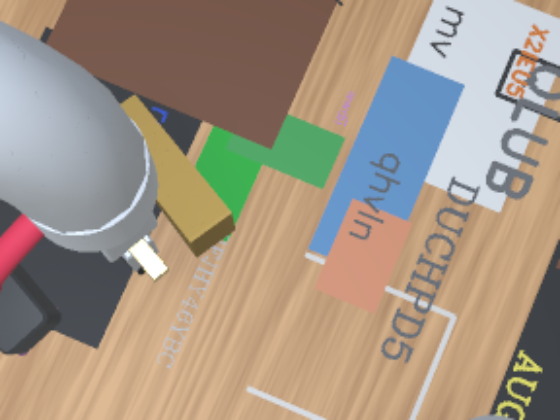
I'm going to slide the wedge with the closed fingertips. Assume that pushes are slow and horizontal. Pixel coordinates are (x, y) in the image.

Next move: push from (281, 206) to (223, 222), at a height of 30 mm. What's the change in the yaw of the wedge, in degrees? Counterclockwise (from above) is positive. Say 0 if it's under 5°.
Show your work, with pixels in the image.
In the image, it goes mostly left.
The center of mass is at (178, 189). Projected to the push's height, it's at (175, 183).
The push's line passes below the center of mass.
Pushing left, below the center of mass, turns it clockwise.
Answer: -12
